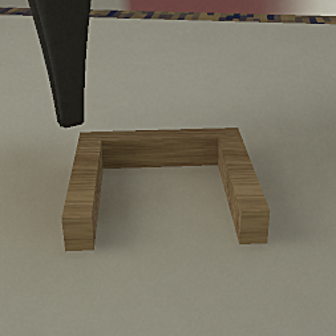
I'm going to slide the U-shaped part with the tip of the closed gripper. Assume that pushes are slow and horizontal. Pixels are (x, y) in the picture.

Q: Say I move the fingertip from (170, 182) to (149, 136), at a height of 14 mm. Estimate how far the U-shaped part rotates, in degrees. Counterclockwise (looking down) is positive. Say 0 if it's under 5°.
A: 0
